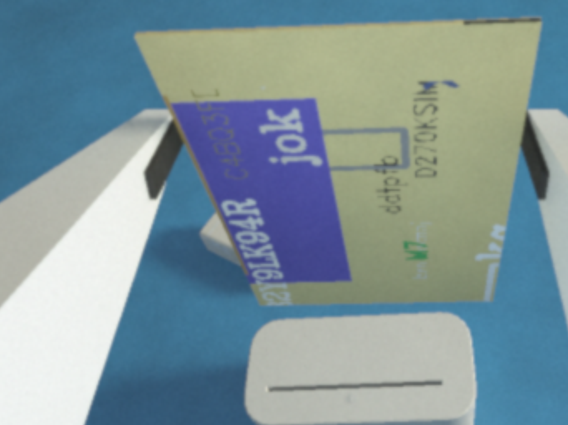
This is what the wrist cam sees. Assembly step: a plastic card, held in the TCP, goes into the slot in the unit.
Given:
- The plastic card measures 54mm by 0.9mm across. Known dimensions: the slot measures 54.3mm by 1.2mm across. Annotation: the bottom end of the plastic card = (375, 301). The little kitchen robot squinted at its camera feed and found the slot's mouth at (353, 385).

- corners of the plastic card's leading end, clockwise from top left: (266, 302), (486, 297), (486, 301), (266, 305)
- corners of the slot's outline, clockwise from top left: (270, 386), (437, 380), (438, 384), (270, 391)
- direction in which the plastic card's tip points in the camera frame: [0.05, 0.66, 0.75]
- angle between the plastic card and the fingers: 71°
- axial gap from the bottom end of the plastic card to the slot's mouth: 6.40 cm
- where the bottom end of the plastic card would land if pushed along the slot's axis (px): (394, 392)

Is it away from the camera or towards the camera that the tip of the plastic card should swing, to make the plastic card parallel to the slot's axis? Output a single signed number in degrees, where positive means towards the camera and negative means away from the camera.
1

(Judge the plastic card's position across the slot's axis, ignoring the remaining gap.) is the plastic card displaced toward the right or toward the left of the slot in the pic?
toward the right

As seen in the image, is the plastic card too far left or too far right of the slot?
Too far right

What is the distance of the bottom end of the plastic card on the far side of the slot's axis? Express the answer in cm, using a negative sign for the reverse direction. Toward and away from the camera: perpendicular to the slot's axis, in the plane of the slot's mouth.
-0.56

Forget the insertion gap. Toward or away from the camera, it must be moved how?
Away from the camera
